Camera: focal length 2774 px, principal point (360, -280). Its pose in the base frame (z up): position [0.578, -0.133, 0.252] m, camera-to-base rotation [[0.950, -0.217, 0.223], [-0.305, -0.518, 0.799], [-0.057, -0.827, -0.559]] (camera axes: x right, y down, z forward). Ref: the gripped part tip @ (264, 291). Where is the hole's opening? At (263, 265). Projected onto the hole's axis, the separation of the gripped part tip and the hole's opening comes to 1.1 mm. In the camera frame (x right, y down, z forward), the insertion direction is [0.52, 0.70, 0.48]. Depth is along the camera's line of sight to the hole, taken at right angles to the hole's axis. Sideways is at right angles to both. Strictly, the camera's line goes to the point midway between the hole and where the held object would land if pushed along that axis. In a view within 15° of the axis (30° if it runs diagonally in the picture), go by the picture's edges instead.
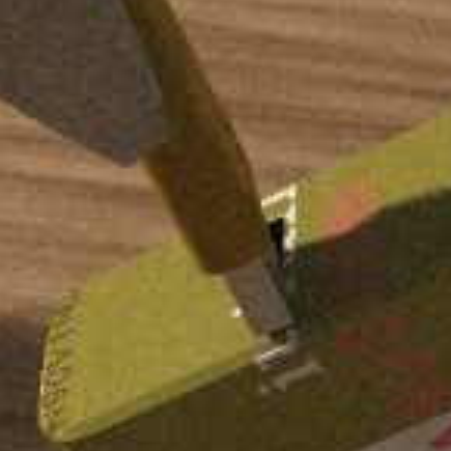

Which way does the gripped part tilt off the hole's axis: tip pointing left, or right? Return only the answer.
left
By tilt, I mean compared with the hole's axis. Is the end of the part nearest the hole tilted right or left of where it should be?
left
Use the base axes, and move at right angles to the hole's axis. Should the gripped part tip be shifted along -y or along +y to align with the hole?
+y
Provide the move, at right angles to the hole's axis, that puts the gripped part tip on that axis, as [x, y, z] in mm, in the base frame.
[0.8, 5.2, -0.4]
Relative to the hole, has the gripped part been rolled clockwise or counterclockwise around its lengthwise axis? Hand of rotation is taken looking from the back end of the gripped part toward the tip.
counterclockwise
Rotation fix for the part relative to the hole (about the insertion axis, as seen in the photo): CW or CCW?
CW
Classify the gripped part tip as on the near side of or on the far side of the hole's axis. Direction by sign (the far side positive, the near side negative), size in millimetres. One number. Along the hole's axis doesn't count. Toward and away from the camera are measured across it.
-5
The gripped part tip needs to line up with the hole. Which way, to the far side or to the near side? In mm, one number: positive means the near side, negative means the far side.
-5
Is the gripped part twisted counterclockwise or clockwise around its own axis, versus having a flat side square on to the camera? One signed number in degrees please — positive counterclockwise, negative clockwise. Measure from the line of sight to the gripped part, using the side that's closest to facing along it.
-9
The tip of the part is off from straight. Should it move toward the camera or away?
toward
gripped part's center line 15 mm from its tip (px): (214, 196)
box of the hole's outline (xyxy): [242, 214, 284, 317]
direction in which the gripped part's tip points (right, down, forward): [0.32, 0.76, 0.57]
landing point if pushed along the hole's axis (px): (270, 297)
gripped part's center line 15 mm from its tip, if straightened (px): (184, 201)
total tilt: 13°
